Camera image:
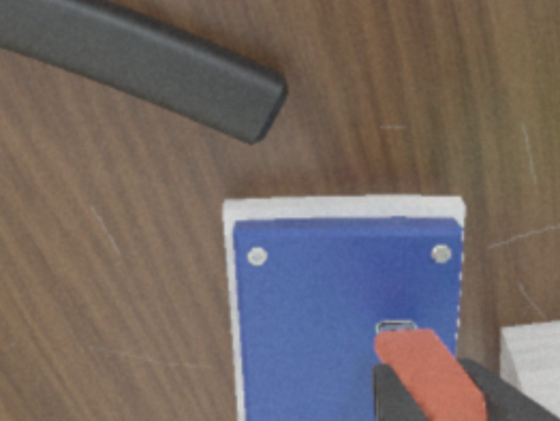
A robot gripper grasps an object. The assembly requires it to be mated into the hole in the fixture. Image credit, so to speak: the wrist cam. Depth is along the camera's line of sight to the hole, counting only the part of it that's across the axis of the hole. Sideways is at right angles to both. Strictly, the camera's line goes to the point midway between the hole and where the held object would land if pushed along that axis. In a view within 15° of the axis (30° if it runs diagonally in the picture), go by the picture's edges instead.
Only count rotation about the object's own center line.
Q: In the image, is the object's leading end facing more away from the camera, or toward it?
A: away
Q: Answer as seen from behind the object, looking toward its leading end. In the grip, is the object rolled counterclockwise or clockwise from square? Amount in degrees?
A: 0°
